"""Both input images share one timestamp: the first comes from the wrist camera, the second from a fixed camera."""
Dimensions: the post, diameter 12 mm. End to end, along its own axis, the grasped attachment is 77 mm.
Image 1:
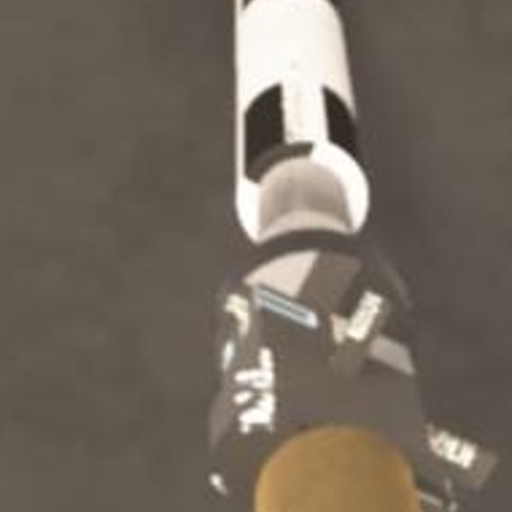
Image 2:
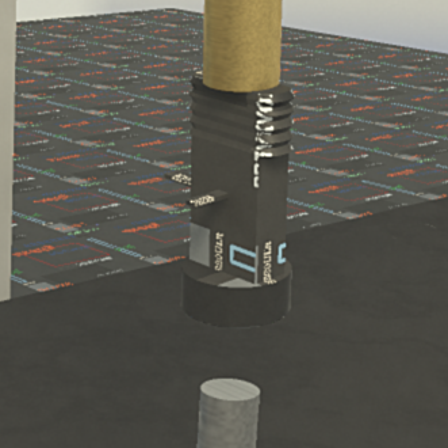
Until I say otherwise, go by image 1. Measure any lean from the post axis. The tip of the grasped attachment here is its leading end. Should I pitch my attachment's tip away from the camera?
No.

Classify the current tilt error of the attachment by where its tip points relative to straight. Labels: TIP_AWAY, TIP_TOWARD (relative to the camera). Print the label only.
TIP_AWAY
